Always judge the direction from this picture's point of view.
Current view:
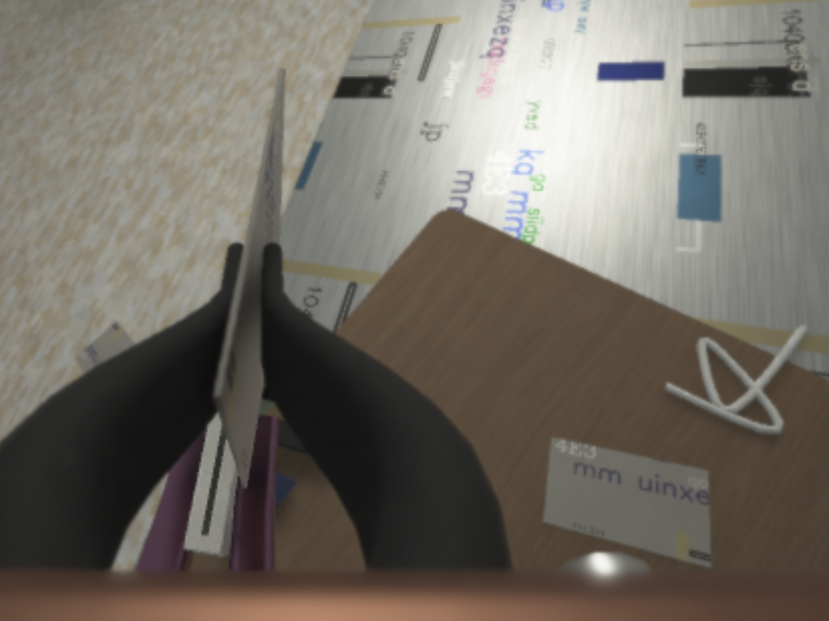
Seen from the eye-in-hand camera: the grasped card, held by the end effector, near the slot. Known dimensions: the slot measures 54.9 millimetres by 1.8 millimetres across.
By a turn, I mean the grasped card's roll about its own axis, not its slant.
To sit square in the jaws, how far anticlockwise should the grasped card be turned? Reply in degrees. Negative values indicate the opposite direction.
8

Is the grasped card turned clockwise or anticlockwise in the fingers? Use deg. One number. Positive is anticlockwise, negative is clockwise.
-8
